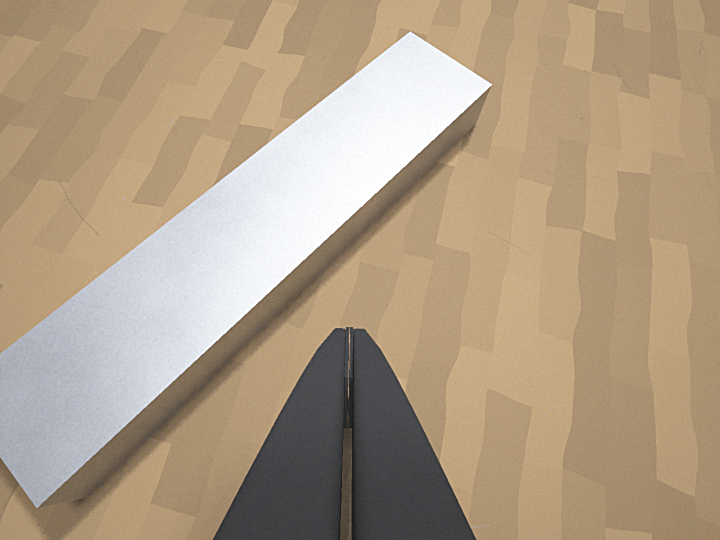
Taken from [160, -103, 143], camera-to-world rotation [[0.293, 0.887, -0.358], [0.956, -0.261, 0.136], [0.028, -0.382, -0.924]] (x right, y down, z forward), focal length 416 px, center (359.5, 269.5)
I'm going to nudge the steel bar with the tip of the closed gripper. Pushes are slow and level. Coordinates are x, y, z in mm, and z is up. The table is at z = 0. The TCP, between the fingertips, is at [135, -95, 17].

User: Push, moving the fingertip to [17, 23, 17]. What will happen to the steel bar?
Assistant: It slides along with almost no turn.

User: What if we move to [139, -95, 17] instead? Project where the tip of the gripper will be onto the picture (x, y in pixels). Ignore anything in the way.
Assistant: [353, 362]

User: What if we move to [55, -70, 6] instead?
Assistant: [352, 149]

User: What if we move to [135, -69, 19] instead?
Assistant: [429, 323]

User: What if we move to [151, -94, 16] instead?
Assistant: [366, 400]

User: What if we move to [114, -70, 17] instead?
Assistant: [403, 265]

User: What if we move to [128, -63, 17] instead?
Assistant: [438, 300]
